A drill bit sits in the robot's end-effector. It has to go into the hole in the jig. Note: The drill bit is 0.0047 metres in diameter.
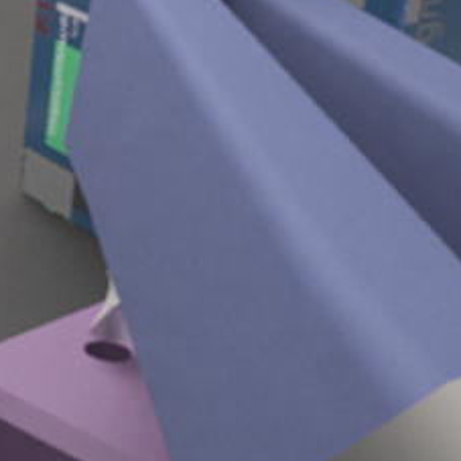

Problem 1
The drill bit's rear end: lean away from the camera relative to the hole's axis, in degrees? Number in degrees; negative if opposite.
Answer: 2
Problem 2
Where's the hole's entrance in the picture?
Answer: (108, 350)
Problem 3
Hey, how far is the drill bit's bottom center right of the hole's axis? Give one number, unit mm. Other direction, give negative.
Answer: -0.1
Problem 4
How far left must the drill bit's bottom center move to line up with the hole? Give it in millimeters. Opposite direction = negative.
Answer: -0.1
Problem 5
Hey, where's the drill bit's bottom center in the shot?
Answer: (109, 336)
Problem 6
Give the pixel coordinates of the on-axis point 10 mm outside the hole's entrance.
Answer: (118, 267)
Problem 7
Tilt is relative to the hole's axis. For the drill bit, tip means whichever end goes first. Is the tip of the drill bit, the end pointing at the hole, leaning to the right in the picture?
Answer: No
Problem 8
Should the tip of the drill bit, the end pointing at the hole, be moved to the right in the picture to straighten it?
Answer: Yes
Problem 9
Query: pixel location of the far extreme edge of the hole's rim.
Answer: (109, 340)
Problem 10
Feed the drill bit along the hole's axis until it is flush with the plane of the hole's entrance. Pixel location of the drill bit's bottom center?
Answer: (107, 350)
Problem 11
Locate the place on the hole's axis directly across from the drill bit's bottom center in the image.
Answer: (110, 336)
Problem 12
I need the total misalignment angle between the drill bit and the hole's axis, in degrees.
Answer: 5°
